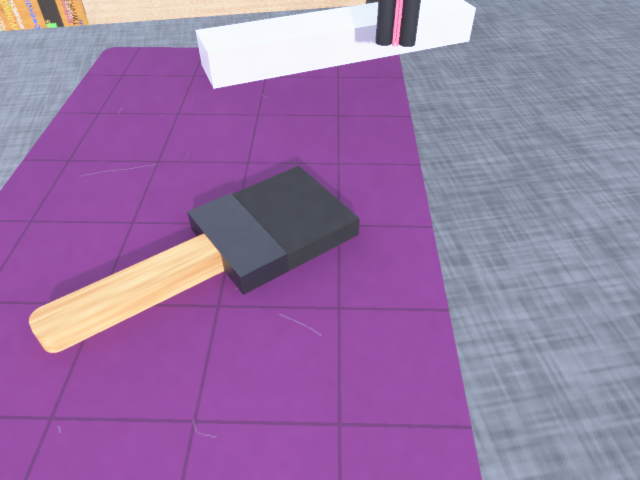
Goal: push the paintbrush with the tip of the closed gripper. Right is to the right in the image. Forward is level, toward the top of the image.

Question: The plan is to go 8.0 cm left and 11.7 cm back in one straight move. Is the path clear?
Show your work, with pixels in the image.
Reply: Path of the gripper's tip: (395, 43) to (240, 157)
Height above the table: 5.9 cm to 5.9 cm
Nothing is in the way.
Answer: Yes.
